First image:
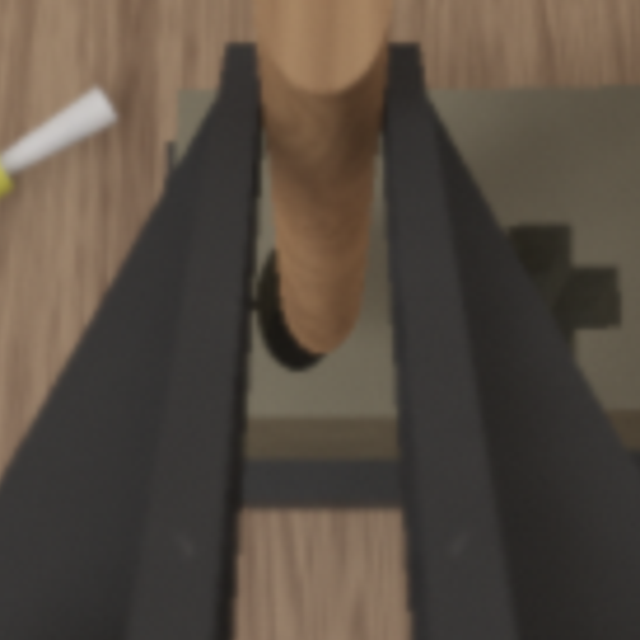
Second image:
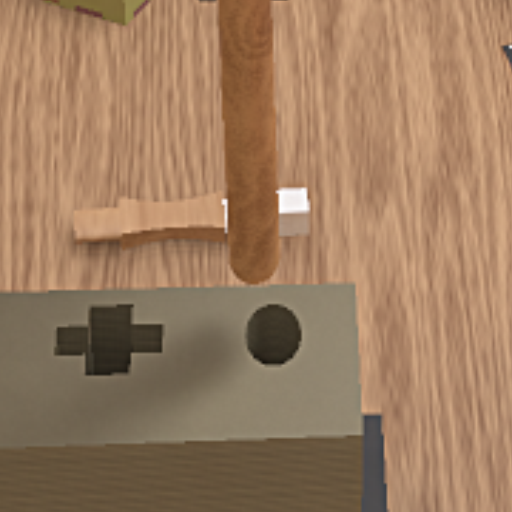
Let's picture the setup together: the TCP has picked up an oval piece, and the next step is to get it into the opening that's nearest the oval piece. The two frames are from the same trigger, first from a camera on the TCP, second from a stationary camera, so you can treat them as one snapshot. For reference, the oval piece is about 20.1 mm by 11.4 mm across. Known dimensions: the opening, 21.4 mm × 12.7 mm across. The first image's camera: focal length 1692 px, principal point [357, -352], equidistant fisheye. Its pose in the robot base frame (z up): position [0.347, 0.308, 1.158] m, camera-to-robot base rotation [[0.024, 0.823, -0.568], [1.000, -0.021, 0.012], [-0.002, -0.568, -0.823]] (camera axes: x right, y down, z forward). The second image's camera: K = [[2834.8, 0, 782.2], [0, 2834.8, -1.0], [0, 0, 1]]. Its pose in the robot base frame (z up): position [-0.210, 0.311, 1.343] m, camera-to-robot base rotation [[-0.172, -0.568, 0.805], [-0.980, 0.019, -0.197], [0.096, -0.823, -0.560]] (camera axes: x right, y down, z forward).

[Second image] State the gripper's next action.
Shift the oval piece 4.1 mm right and 2.1 mm to the near side. Then slide it straight in.

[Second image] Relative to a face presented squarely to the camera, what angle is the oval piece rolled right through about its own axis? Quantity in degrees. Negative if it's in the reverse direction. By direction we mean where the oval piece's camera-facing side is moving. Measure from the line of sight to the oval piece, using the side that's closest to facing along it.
-1

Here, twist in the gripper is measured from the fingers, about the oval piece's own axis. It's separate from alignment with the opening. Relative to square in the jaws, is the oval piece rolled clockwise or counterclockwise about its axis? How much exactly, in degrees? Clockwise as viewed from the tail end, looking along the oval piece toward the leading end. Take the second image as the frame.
0 degrees

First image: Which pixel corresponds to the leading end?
[322, 282]

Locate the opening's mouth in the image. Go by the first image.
[297, 302]

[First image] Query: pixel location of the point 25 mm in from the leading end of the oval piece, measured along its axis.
[322, 237]

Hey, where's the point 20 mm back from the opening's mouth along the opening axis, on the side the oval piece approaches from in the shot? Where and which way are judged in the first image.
[292, 271]

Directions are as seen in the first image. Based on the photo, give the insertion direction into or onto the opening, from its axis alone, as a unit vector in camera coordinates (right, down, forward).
[0.00, 0.57, 0.82]

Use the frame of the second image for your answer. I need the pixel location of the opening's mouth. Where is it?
[273, 334]

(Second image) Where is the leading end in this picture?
[254, 255]

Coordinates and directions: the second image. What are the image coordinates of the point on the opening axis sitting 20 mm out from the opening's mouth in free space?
[273, 267]

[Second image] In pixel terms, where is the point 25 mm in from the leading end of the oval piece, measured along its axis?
[251, 168]

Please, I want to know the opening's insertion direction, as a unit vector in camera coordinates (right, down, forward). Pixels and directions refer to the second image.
[-0.10, 0.82, 0.56]

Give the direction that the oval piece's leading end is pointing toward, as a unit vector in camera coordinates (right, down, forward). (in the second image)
[-0.07, 0.82, 0.56]

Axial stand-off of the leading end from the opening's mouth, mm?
21.9 mm

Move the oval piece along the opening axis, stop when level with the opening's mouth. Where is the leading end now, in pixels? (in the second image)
[255, 329]

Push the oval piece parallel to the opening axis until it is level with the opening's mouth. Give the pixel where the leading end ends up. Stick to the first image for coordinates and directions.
[325, 316]
